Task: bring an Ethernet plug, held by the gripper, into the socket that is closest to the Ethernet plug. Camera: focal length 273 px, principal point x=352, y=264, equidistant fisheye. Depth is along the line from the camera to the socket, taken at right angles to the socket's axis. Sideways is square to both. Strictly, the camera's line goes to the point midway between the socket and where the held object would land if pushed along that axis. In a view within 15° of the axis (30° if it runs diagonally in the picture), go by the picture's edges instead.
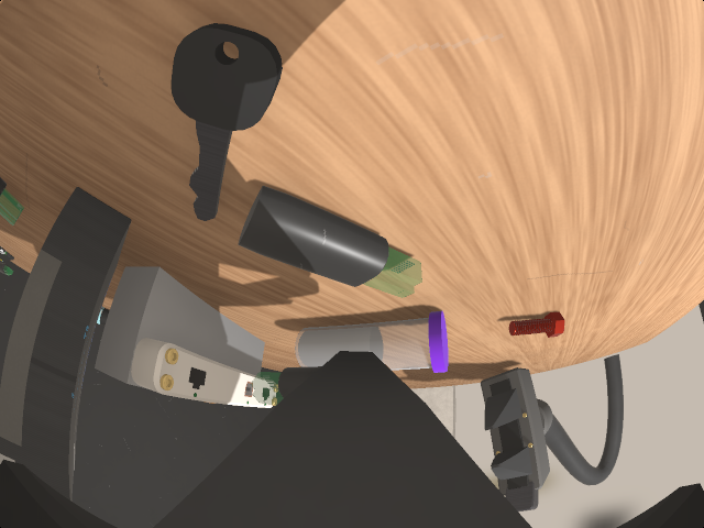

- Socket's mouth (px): x=197, y=376
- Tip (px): x=262, y=388
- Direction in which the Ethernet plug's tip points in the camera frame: [-0.89, 0.22, 0.39]
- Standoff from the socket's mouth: 0.035 m
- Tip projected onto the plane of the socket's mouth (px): x=192, y=374

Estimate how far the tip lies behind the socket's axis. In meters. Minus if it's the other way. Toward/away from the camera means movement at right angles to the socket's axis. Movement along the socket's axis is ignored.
-0.004

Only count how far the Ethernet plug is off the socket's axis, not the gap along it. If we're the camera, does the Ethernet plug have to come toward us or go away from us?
away from us

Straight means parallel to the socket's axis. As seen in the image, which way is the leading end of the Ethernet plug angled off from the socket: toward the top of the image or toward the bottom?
bottom

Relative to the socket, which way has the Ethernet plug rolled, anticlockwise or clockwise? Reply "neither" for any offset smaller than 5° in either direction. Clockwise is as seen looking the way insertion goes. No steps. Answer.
Clockwise

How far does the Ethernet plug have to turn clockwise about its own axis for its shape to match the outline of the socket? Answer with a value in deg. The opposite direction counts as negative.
-35

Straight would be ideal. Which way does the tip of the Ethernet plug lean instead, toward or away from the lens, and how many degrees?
Away from the lens, 20°

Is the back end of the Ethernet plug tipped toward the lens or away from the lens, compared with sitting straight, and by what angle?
Toward the lens, 20°
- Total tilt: 20°
